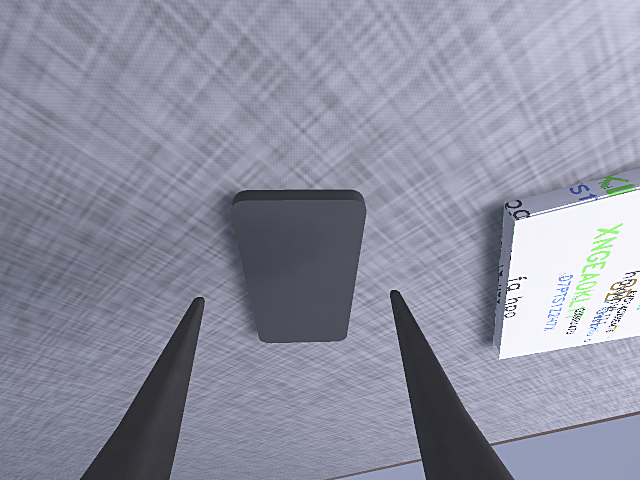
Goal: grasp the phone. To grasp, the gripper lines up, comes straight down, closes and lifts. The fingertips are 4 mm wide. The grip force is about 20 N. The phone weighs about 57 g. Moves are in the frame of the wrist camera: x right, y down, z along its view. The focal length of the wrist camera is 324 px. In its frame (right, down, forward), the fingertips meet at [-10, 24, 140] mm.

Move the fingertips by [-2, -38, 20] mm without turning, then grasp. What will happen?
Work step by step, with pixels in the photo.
Open fingertips: [213, 213] and [376, 208]
Their height above the table: 5 mm
Way in: clear.
The fingers overlap it by 3 mm from their tips.
Width at the pads: 64 mm
Once gripped, the pads press on it head-on.
Weight: about 57 g
Center of mass: [301, 283], 59 mm horizontally from the middle of where it's gripped
The pads can hold that.
Answer: It's held firmly, and lifts cleanly.

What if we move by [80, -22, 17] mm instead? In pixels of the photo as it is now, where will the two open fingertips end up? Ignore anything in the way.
[383, 246] and [546, 241]

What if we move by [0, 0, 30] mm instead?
[224, 288] and [377, 283]

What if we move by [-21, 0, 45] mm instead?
[195, 284] and [336, 279]
